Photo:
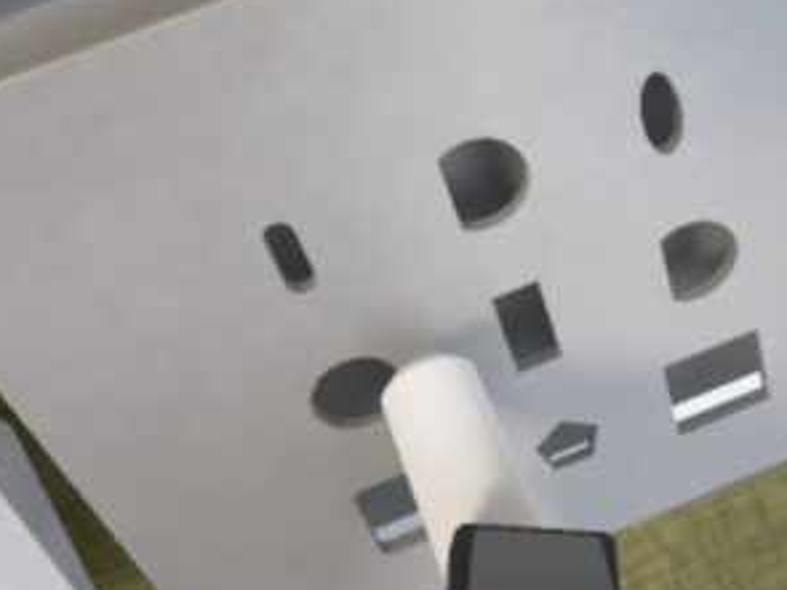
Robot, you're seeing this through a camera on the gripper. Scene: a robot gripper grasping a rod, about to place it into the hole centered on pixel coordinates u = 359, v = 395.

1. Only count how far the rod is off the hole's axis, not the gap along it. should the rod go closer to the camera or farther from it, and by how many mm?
farther from the camera, 8.2 mm
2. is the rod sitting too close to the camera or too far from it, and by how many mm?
too close to the camera, 8.2 mm
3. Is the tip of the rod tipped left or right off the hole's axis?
Left
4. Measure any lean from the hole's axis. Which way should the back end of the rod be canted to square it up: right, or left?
It should be canted left.
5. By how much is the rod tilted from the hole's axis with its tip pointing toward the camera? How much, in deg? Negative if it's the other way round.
19.8
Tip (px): [423, 373]
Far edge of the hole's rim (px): [368, 428]
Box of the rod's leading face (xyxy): [391, 353, 454, 392]
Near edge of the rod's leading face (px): [421, 357]
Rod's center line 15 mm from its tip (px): [474, 502]
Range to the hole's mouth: 11.8 cm
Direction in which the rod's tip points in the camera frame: [-0.37, -0.72, 0.59]
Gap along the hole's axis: 8.4 mm
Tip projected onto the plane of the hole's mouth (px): [409, 325]
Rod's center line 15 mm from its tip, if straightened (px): [454, 478]
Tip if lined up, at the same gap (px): [370, 447]
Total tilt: 20.5 degrees
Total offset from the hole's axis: 11.1 mm
